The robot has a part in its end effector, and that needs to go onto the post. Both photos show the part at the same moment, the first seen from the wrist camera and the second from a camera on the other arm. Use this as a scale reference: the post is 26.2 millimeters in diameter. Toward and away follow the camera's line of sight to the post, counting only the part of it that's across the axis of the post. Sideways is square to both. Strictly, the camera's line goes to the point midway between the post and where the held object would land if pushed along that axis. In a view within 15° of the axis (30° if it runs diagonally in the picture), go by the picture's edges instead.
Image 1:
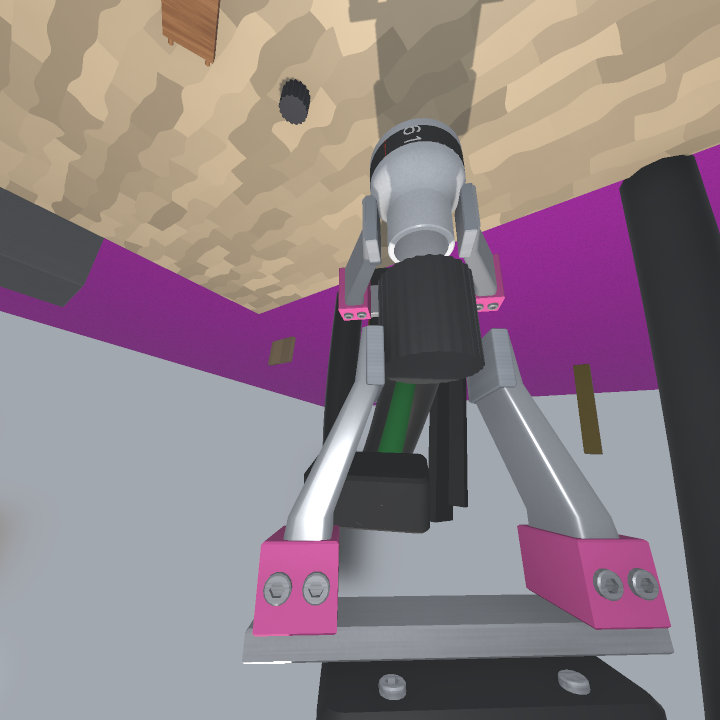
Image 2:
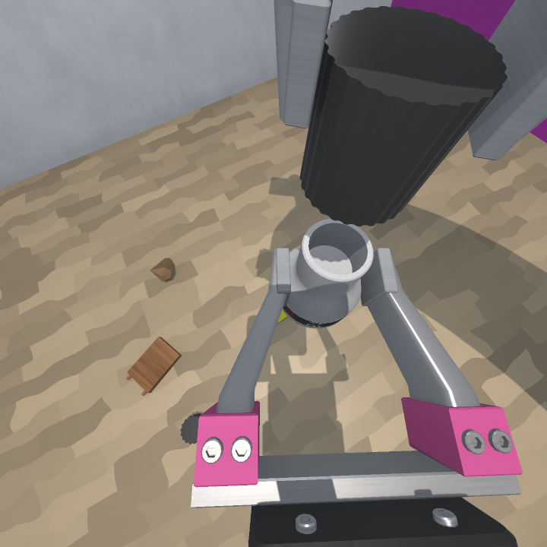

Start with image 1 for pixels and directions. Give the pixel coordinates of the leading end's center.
(424, 284)

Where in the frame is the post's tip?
(420, 249)

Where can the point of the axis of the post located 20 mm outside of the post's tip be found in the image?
(424, 293)

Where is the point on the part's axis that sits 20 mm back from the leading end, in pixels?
(428, 336)

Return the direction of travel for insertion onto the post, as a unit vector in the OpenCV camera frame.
[0.01, -0.94, 0.34]

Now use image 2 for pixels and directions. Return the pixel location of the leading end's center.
(353, 181)

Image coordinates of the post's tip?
(338, 247)

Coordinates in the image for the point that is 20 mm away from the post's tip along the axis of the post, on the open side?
(357, 212)

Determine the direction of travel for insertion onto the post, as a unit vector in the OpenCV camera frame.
[-0.04, 0.41, 0.91]

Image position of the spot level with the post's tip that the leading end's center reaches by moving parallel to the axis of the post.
(333, 225)

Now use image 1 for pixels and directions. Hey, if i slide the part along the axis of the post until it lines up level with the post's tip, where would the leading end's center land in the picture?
(420, 232)

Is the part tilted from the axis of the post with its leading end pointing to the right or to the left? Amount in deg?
0°

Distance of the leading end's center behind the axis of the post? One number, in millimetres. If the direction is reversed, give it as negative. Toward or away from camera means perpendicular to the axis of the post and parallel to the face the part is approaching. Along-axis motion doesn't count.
-10

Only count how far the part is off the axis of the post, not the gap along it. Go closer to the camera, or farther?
Farther.
